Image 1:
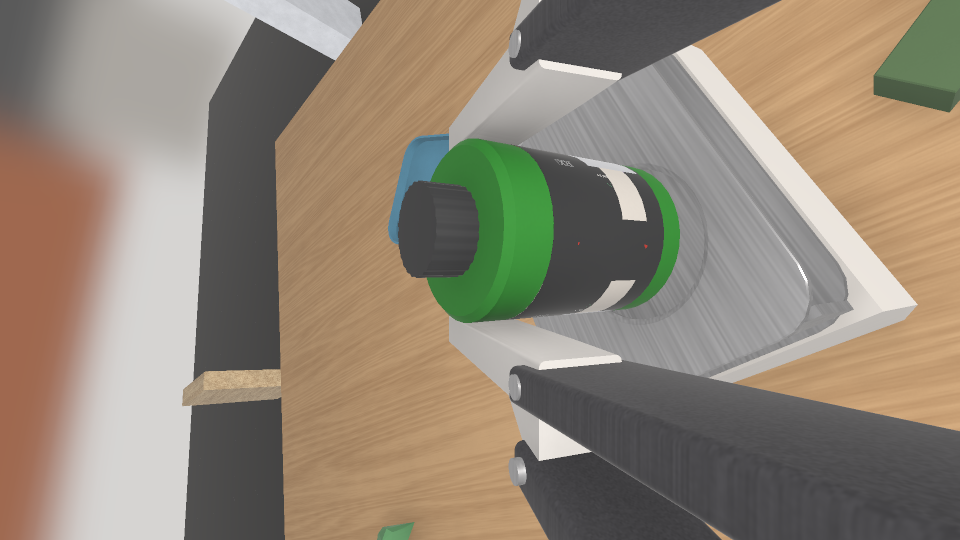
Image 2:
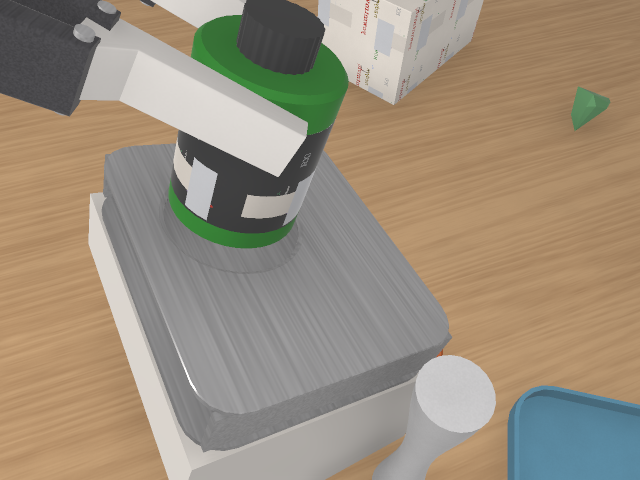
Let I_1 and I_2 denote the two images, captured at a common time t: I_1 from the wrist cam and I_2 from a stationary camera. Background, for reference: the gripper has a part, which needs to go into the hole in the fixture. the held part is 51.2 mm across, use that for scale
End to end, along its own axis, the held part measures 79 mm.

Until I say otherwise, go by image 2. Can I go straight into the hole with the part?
Not yet. Move the part 2 mm away from the camera. Then slide it straight in.
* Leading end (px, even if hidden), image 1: (618, 238)
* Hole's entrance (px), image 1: (629, 244)
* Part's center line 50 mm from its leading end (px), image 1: (506, 233)
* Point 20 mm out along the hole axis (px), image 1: (592, 243)
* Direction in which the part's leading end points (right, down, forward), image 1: [0.84, 0.01, 0.54]
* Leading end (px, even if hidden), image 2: (233, 204)
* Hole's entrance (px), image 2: (234, 218)
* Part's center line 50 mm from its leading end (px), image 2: (262, 98)
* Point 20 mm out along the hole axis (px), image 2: (244, 181)
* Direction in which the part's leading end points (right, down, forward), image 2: [-0.31, 0.68, 0.67]
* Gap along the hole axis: 9 mm
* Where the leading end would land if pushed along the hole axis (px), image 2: (228, 219)
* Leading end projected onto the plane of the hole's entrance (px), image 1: (633, 239)
